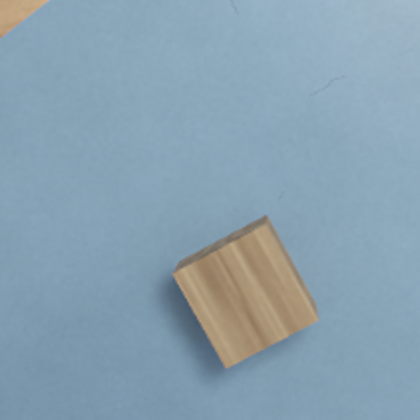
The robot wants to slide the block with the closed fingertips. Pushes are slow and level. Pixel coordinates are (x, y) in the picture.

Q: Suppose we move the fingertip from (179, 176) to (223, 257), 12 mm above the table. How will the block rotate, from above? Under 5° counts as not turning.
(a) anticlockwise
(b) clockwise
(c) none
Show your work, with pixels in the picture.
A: In the picture, it goes mostly down.
The center of mass is at (246, 290).
The push's line passes through the center of mass.
Pushing down, through the center of mass, slides it with almost no turn.
Answer: c
